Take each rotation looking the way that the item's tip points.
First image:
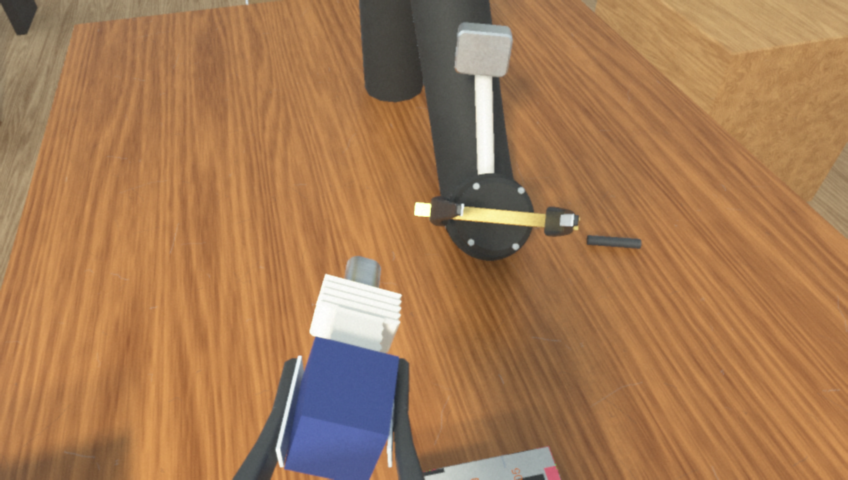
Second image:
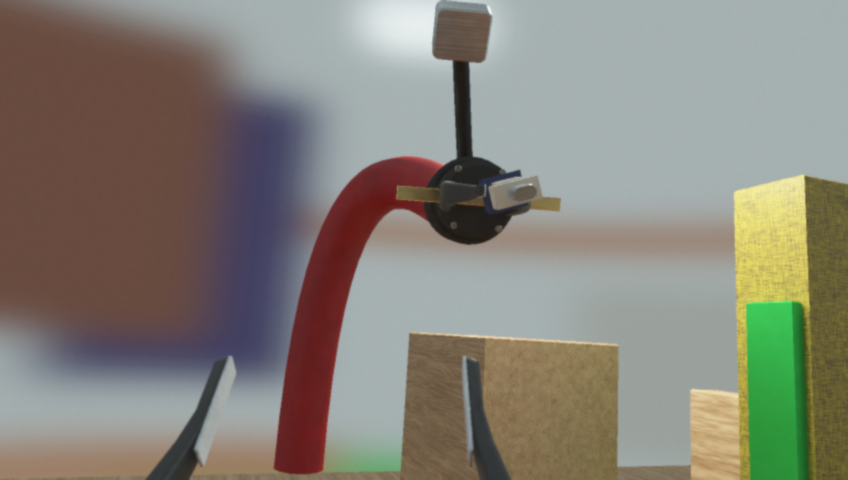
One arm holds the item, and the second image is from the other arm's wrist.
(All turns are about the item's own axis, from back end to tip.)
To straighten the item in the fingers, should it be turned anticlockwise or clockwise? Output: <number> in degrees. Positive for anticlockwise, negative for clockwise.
+19
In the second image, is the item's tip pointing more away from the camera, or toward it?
Toward
